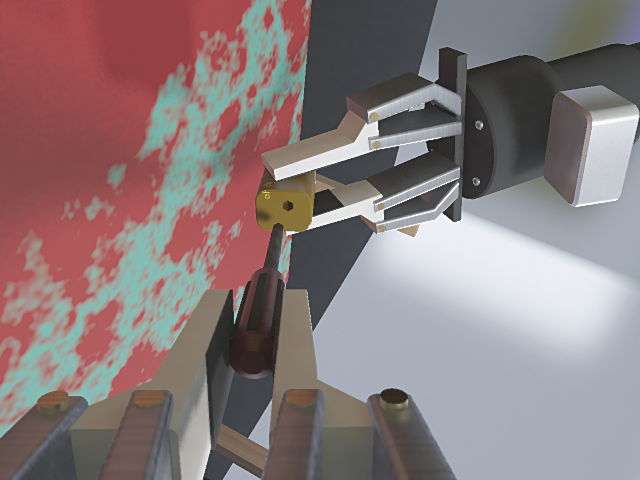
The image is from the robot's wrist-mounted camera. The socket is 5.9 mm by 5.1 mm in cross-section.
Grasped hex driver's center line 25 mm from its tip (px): (275, 242)
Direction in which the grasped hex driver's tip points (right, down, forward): [-0.03, -0.28, 0.96]

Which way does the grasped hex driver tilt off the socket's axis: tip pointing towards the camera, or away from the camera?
Away

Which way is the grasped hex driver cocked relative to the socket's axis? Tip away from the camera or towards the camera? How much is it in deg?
Away, 16°
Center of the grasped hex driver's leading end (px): (278, 227)
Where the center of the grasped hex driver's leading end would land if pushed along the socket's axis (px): (280, 216)
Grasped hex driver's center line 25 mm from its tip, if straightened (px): (272, 257)

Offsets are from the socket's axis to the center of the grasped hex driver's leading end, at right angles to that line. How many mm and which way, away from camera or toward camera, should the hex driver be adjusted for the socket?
6.2 mm toward the camera.

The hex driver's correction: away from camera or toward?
Toward the camera.
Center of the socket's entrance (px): (287, 206)
